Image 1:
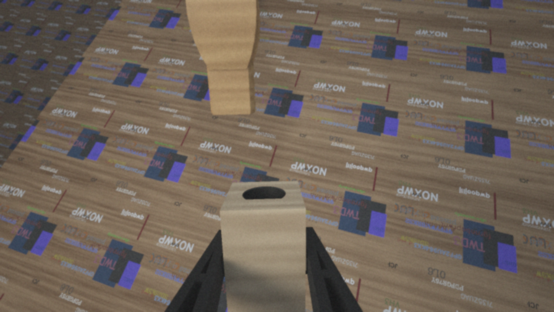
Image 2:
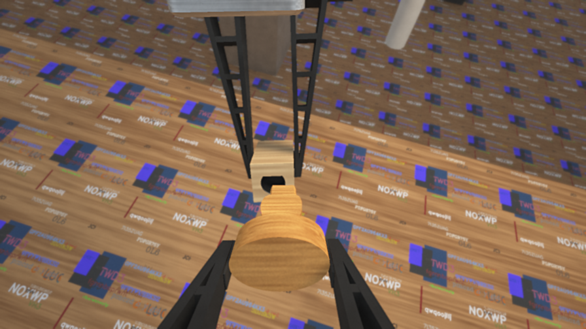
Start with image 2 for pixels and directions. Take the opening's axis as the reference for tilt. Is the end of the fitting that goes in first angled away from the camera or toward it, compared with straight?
away
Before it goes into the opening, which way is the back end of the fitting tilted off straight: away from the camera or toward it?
The back end is tilted 3° toward the camera.
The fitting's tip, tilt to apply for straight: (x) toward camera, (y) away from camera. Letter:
x
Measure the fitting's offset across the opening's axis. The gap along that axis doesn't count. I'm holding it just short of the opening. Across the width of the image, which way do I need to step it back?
To the left.
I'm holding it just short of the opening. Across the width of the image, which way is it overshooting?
To the right.
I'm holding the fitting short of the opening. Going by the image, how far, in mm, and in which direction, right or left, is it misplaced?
6 mm, right
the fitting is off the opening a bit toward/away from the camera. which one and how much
toward, 9 mm
